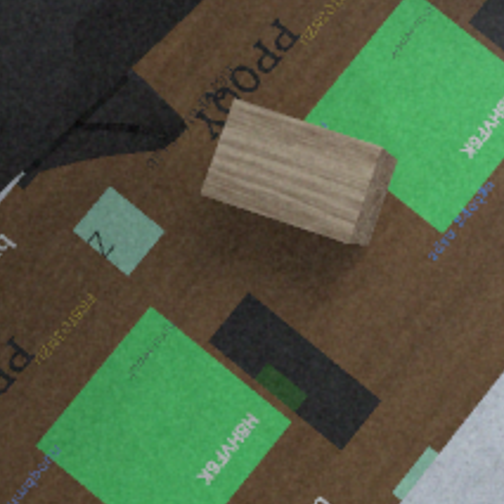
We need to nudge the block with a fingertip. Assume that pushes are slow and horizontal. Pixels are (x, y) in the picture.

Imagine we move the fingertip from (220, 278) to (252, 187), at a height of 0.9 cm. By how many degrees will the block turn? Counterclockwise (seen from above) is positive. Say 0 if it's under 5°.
-26
